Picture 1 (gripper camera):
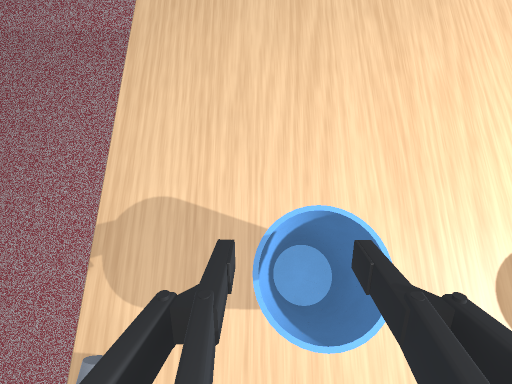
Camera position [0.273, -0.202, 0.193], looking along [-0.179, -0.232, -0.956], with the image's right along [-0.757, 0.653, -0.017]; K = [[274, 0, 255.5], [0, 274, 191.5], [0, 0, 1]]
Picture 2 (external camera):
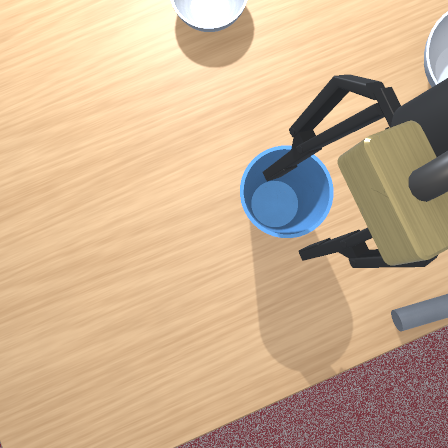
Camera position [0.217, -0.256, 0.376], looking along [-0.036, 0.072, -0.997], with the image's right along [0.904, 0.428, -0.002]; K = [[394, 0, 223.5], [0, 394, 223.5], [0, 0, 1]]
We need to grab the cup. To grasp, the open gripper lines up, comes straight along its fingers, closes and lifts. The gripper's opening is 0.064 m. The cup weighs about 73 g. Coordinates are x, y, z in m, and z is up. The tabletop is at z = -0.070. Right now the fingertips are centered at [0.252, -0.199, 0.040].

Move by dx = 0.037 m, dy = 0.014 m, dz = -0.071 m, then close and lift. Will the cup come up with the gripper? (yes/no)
no
